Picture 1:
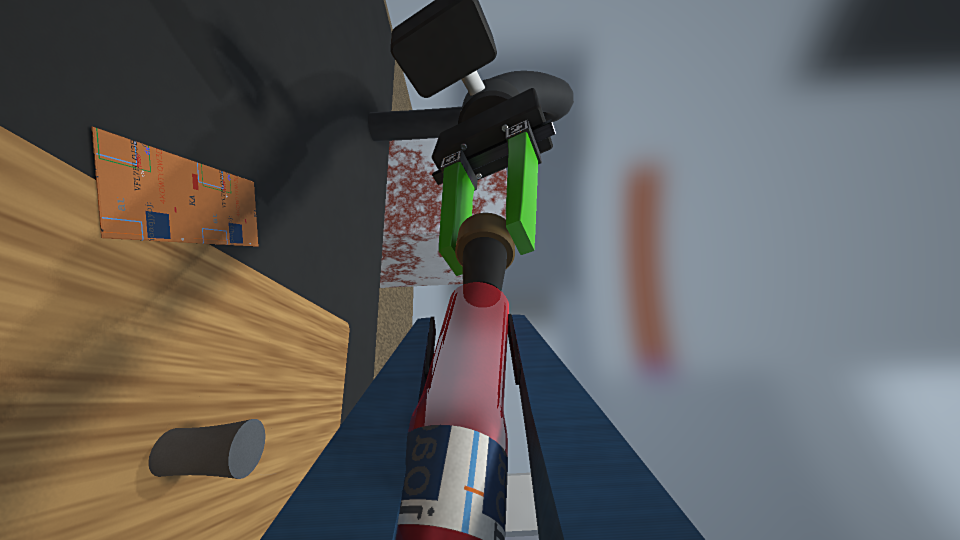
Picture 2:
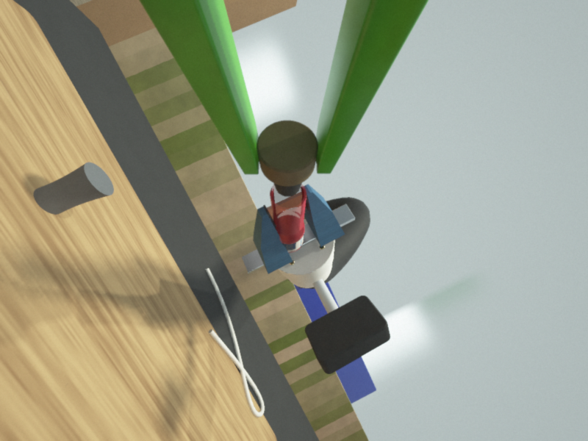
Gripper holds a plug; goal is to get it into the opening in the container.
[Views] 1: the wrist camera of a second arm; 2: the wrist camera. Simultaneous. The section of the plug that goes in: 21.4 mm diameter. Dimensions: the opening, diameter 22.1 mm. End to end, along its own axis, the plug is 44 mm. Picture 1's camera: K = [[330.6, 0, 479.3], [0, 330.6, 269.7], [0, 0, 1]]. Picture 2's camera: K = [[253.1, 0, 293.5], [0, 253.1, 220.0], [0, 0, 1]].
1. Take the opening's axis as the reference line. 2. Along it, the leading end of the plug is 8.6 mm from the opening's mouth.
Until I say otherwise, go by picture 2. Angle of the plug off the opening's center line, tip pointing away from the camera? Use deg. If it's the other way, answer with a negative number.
7

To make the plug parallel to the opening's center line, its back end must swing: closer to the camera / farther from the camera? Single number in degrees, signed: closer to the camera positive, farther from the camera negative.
-7

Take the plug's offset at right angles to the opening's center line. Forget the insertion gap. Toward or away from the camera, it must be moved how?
Toward the camera

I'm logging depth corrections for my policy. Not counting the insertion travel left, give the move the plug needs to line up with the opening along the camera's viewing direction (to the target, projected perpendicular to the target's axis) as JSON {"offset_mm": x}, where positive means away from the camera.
{"offset_mm": -1}

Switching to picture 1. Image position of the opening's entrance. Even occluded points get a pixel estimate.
[478, 306]

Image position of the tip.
[481, 295]

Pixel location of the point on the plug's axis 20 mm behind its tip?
[484, 265]

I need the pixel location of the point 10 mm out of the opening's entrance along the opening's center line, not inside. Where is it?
[481, 291]

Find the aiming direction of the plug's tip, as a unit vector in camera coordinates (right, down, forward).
[-0.06, 0.66, -0.75]

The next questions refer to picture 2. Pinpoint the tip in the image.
[287, 185]

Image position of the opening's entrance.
[288, 193]

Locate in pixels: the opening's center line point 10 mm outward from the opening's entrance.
[288, 185]

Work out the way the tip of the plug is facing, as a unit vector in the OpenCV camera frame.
[-0.02, 0.31, 0.95]

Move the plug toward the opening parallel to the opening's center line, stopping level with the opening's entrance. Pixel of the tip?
[287, 192]

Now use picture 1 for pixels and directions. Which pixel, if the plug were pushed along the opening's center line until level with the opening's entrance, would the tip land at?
[479, 308]
